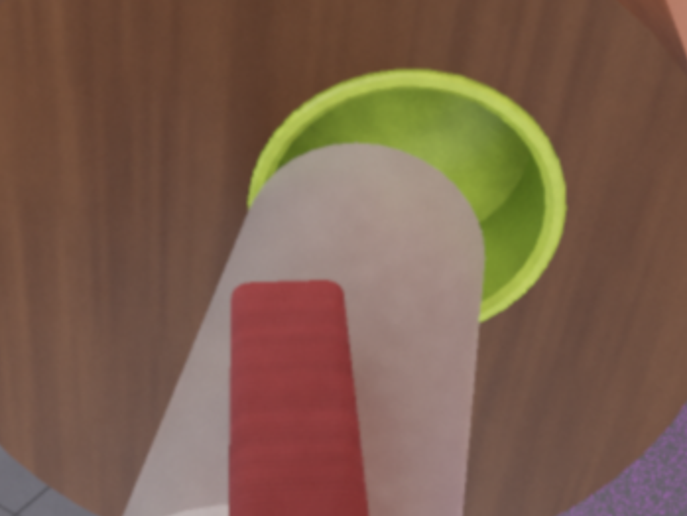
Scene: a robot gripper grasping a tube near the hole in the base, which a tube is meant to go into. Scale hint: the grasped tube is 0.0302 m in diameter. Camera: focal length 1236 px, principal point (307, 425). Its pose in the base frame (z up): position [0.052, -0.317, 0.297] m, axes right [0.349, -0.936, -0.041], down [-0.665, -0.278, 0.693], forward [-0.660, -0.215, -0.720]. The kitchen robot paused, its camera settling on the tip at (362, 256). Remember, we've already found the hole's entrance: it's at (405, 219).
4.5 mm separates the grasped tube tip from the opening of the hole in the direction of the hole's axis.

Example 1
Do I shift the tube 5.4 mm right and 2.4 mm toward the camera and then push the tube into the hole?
Not yet. Tilt the tube's rear end 6 degrees right and 6 degrees away from the camera, pivoting on its tip. Then make that move, and guide it straight in.
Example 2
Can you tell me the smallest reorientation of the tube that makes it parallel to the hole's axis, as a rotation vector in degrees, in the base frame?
[8, -3, 0]
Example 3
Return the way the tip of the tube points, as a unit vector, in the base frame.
[-0.06, -0.15, -0.99]
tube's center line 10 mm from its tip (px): (351, 299)
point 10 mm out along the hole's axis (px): (407, 267)
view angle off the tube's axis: 30 degrees
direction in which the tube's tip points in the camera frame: [0.16, -0.60, 0.78]
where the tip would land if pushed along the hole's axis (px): (362, 235)
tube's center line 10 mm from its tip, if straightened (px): (361, 307)
